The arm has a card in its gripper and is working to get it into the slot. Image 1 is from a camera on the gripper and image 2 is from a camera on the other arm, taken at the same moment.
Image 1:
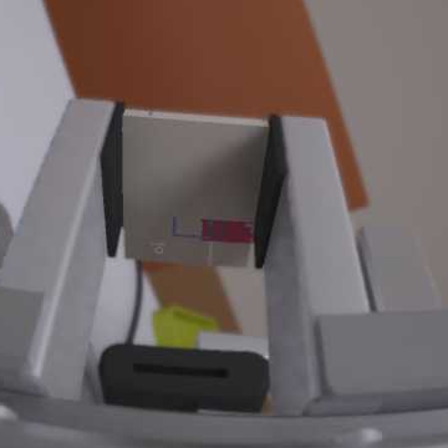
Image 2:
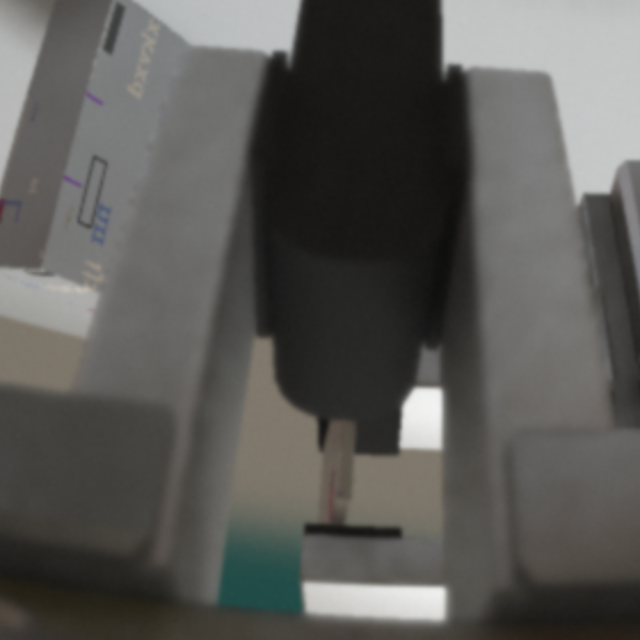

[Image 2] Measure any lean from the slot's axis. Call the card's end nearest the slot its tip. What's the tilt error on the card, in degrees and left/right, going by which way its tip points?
6° right
